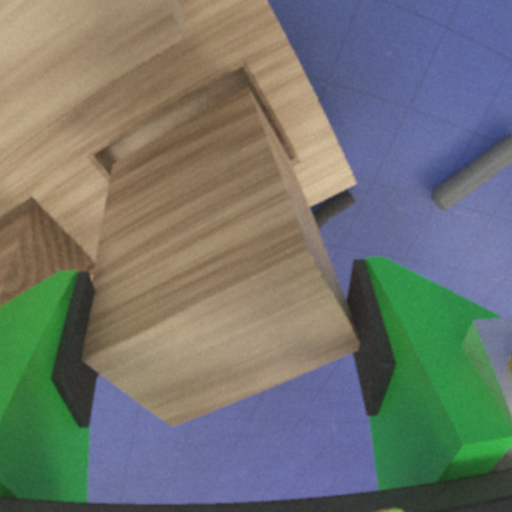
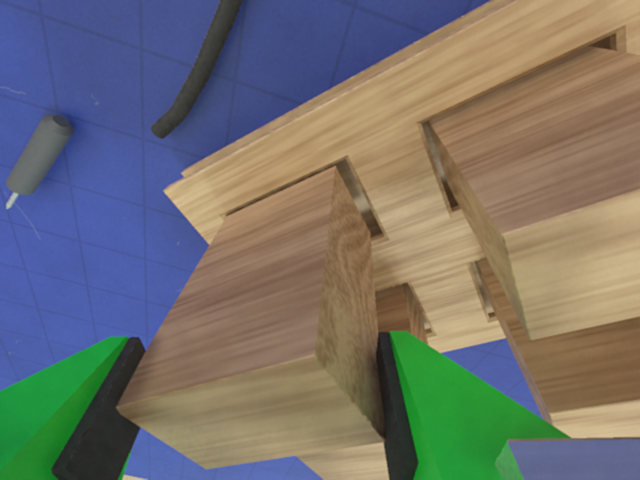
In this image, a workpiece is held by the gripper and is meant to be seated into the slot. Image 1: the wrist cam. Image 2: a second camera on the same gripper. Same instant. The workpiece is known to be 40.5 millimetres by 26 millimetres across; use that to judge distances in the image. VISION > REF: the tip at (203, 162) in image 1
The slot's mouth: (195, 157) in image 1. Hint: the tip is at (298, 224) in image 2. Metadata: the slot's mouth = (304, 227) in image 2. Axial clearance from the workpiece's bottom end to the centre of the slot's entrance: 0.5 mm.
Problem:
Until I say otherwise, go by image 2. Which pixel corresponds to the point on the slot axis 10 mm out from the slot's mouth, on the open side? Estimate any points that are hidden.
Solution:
(300, 245)
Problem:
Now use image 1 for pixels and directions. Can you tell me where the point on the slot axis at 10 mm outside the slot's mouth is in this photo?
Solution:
(197, 175)
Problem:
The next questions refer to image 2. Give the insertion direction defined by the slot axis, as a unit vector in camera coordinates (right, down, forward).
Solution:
[0.08, -0.58, 0.81]
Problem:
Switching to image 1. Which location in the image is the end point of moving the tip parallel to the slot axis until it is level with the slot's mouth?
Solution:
(203, 161)
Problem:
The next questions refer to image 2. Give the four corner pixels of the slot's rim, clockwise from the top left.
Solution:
(224, 216), (345, 160), (385, 238), (273, 279)
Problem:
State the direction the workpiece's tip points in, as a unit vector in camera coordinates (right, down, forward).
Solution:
[0.08, -0.58, 0.81]
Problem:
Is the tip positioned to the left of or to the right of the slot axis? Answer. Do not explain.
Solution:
left
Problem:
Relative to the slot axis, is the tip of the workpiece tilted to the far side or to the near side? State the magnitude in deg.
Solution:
0°
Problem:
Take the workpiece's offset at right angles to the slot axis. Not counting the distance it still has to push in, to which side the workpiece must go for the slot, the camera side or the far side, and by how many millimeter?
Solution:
To the far side, 1 mm.
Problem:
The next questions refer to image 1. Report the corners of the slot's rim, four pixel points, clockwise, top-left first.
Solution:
(92, 156), (243, 67), (295, 160), (156, 234)
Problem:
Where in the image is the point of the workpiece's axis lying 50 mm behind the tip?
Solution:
(219, 293)
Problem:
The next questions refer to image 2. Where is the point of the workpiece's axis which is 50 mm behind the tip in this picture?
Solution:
(266, 351)
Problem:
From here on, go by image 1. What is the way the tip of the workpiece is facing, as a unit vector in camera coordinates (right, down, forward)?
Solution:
[-0.15, -0.67, 0.72]
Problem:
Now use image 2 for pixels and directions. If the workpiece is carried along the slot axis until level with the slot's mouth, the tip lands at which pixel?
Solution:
(298, 223)
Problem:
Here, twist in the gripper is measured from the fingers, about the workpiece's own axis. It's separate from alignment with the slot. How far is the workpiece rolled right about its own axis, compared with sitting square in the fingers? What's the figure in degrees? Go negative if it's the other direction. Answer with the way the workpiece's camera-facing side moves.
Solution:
-27
